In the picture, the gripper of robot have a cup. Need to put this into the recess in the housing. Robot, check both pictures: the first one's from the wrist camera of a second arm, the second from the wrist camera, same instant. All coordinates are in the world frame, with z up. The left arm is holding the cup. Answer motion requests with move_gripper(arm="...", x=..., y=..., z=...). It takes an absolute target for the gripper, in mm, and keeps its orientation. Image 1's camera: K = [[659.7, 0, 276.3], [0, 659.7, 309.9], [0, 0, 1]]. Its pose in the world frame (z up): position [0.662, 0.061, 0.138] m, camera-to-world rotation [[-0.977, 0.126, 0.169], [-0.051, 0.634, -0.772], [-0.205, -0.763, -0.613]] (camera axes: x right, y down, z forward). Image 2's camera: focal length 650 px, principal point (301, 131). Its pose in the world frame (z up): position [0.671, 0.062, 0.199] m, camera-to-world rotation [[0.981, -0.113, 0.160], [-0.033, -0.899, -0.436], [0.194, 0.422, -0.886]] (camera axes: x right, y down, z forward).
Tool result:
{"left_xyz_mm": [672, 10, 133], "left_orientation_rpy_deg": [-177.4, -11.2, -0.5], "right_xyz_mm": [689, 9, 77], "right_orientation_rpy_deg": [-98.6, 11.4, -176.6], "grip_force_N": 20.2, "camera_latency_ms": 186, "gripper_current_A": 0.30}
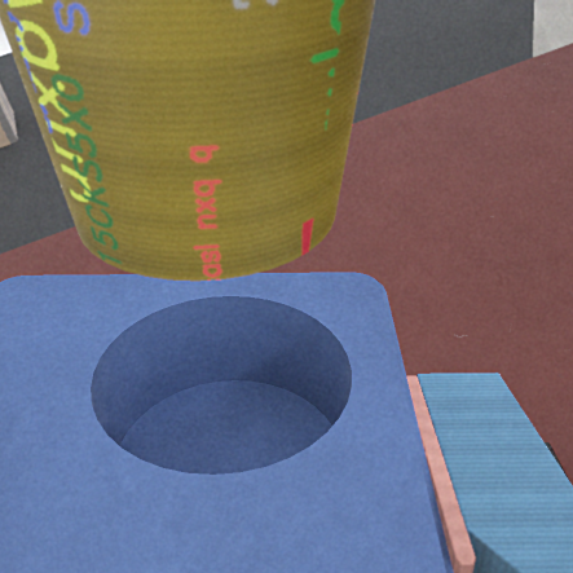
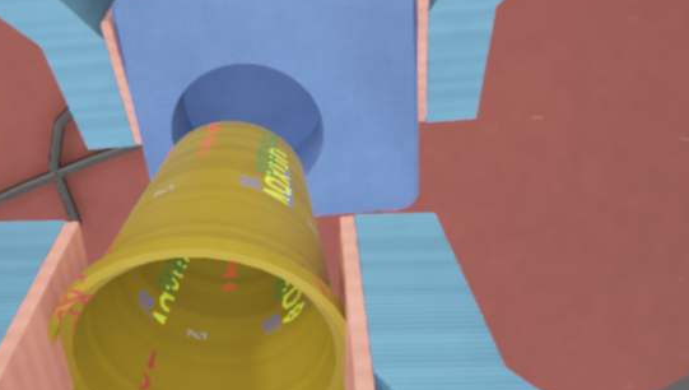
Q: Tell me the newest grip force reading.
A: 20.2 N
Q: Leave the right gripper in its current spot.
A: move_gripper(arm="right", x=689, y=9, z=77)
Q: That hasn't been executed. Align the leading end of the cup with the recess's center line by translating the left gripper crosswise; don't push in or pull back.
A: move_gripper(arm="left", x=672, y=7, z=133)
